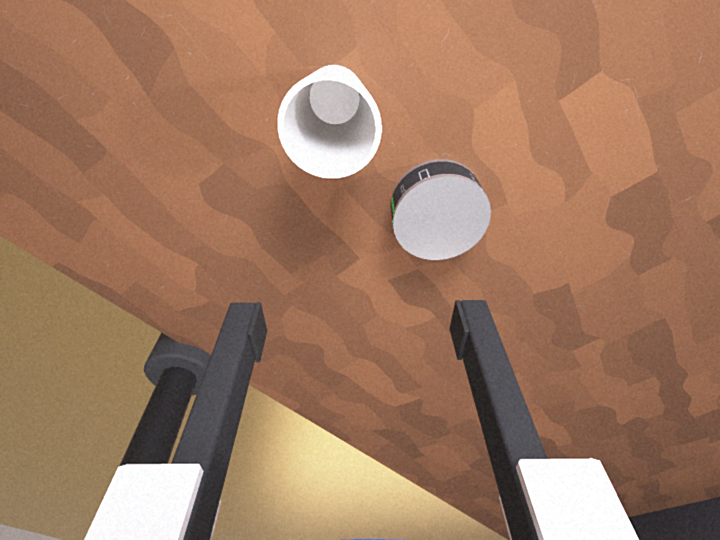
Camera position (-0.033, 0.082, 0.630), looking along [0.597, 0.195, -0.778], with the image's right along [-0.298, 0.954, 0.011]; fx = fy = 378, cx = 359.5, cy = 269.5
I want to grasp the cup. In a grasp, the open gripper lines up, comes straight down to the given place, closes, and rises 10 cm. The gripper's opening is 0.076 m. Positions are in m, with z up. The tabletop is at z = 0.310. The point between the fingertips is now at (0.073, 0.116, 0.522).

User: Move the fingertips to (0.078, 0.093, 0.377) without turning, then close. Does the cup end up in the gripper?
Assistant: No
